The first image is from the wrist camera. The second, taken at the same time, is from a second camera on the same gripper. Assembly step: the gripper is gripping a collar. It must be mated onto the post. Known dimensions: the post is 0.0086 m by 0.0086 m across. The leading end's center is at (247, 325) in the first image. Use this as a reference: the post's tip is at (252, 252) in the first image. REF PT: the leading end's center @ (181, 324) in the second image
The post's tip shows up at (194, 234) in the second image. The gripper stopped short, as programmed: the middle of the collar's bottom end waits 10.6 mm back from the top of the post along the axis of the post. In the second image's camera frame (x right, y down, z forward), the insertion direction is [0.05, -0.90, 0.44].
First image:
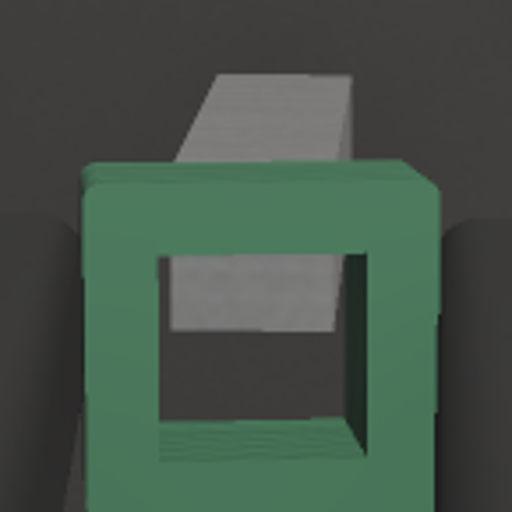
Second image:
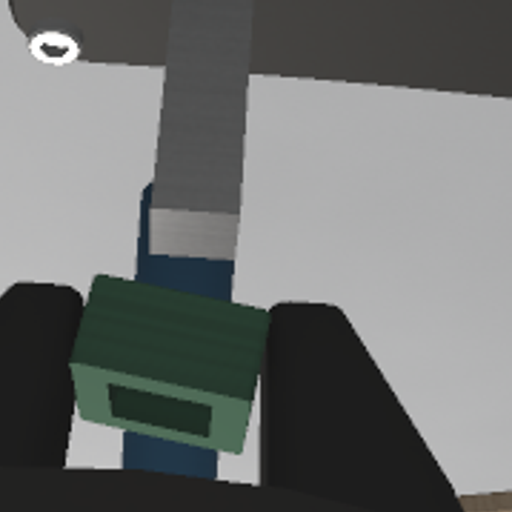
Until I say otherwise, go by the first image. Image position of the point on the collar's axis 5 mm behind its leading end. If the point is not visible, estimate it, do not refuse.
(256, 343)
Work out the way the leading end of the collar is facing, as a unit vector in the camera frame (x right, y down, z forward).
[-0.15, -0.18, 0.97]
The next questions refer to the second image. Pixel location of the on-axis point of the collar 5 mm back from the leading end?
(169, 373)
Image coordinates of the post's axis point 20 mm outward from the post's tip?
(179, 422)
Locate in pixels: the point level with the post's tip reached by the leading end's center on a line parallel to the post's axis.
(189, 228)
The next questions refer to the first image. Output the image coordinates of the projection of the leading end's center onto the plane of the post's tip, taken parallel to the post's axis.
(261, 273)
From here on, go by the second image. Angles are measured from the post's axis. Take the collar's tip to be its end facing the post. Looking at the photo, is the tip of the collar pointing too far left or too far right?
It's pointing too far right.
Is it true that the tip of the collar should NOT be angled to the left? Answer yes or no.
no
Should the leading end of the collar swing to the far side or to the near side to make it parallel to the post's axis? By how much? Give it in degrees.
5 deg to the far side
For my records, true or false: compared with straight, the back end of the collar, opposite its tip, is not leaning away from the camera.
False
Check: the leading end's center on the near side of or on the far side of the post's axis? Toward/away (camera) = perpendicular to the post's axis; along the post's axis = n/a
near side
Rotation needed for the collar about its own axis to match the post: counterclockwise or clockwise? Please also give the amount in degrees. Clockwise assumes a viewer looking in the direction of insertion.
0 deg
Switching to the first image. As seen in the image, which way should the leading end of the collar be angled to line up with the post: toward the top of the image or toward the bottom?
top
